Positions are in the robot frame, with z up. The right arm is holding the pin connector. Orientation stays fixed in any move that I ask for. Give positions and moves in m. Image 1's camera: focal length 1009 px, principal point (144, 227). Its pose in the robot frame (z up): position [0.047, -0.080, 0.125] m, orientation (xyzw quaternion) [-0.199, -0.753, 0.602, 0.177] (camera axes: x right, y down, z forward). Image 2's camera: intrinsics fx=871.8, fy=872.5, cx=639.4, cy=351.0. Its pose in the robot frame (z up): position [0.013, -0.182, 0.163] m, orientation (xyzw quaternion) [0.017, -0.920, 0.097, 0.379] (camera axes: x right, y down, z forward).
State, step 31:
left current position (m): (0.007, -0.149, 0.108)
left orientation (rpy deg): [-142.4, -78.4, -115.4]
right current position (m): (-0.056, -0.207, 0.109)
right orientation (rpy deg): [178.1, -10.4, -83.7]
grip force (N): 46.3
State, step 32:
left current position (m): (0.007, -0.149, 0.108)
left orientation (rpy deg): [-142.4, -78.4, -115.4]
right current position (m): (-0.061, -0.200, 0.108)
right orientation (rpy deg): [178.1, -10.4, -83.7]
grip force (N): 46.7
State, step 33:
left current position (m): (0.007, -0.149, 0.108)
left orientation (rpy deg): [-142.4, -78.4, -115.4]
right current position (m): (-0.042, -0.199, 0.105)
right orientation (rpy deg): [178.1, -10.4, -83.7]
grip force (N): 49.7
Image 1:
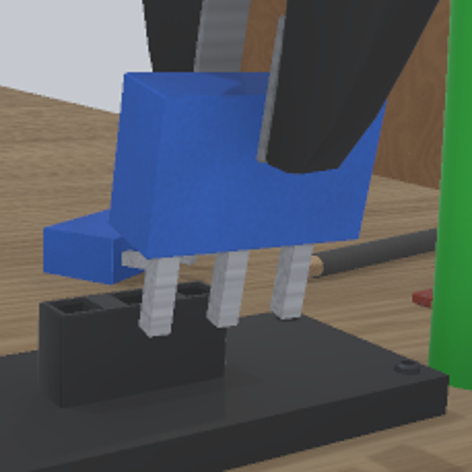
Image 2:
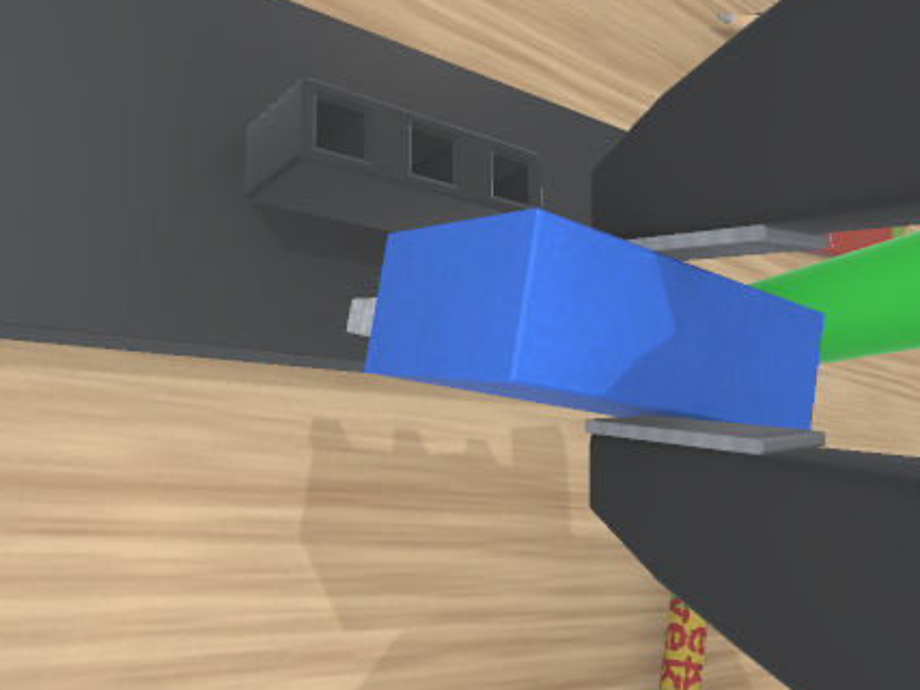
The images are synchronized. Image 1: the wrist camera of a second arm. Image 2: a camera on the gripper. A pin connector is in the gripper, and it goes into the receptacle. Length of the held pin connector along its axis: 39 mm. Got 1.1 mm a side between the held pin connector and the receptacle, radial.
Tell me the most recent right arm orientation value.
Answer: [178.1, -10.4, -83.7]

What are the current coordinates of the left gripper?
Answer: (0.007, -0.149, 0.108)
